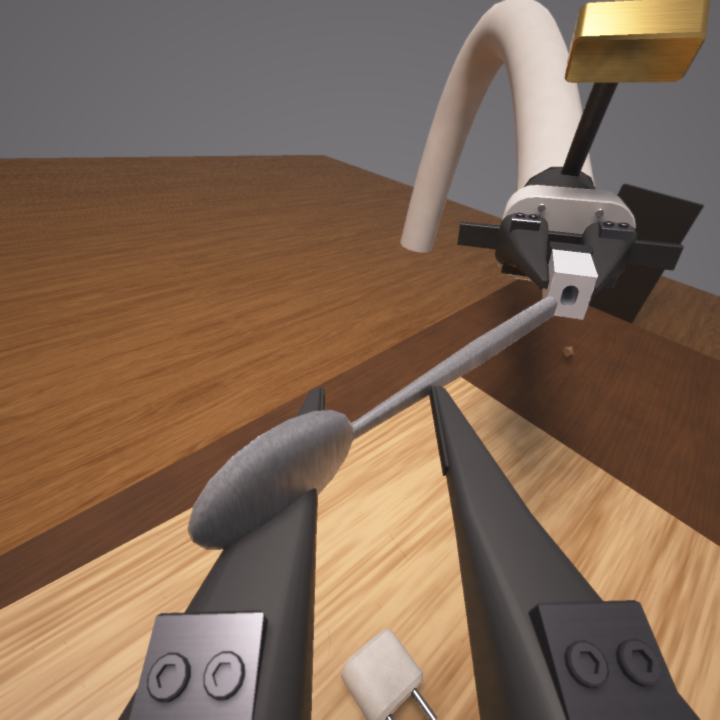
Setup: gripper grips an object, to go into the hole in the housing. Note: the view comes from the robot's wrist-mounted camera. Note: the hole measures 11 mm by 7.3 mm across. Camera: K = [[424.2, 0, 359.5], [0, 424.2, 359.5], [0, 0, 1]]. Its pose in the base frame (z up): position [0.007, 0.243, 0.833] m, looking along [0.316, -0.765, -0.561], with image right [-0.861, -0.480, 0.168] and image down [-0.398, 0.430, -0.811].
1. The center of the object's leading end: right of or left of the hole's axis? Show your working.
Leading end at (553,304), hole at (569,296)
Gap along the axis ≈ 35.5 mm
Pushed straight in, it lands at (550,275)
Its miss has a component of 15.9 px left
Scale that way ≈ 2.3 px/mm
Offset = 15.9 / 2.3 = 6.9 mm
Final answer: Left
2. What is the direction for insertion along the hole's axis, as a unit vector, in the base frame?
[0.16, -0.99, 0.01]
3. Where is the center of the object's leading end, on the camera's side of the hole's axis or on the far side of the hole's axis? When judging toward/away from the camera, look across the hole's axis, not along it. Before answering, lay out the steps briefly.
Leading end at (553,304), hole at (569,296)
Gap along the axis ≈ 35.5 mm
Pushed straight in, it lands at (550,275)
Its miss has a component of 23.2 px towards the camera
Scale that way ≈ 1.93 px/mm
Offset = 23.2 / 1.93 = 12.0 mm
Final answer: Camera's side
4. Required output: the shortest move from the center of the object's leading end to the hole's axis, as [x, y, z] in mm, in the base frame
[-11.7, -2.0, -7.1]
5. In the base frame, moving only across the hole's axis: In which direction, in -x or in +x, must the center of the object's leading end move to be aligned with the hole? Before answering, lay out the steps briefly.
Move right ≈ 6.9 mm, along [-0.86, -0.14, 0.48]
Move away from the camera ≈ 12.0 mm, along [-0.48, -0.09, -0.87]
x: 6.9 × -0.86 + 12.0 × -0.48 = -11.7 mm
Final answer: -x
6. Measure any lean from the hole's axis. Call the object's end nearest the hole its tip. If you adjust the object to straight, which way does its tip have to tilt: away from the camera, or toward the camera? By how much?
Toward the camera, 10 degrees
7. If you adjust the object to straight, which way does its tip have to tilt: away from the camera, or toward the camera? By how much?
Toward the camera, 10 degrees
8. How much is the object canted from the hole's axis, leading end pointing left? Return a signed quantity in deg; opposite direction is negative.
-23
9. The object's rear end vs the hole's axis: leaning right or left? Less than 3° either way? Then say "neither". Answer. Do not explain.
Left
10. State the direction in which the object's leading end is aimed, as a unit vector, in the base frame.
[-0.27, -0.96, 0.05]
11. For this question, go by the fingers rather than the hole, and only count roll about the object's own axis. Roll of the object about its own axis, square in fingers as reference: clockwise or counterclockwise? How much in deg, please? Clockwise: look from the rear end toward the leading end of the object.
Clockwise, 1°
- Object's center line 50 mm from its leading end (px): (491,343)
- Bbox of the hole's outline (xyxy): [560, 285, 578, 306]
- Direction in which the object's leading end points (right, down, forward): [0.70, -0.35, 0.62]
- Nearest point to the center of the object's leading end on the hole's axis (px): (574,327)
